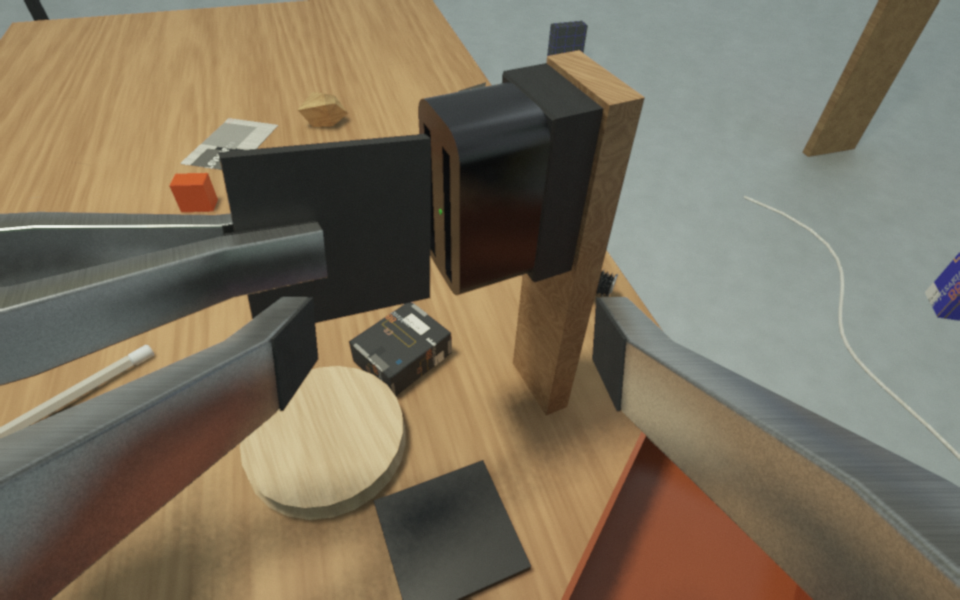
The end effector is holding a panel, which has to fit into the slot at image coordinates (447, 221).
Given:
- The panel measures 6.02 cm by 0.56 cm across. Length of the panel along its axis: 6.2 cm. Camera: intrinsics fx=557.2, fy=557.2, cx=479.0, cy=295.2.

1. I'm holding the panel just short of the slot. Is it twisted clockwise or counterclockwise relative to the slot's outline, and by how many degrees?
Counterclockwise, 12 degrees.
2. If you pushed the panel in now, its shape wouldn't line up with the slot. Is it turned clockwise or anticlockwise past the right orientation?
It's turned anticlockwise past it.
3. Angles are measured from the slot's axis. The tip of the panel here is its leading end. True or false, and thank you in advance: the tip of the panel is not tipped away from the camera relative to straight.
False
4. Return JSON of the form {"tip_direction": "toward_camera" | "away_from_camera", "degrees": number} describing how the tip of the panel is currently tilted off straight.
{"tip_direction": "away_from_camera", "degrees": 5}
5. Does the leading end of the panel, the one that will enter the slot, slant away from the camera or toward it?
away
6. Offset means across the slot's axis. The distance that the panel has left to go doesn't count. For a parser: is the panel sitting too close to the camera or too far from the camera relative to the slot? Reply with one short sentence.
It is too close to the camera.
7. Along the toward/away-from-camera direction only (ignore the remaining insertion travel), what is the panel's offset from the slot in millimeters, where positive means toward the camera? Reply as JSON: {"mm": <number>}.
{"mm": 16.3}
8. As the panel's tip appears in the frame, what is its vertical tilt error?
Tip tilted down
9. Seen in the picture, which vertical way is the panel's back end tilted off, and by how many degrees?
Up, 6°
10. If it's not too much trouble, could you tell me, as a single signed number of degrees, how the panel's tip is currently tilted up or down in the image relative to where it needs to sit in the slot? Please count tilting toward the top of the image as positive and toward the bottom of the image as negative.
-6°
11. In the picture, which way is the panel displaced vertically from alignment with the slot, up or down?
Up
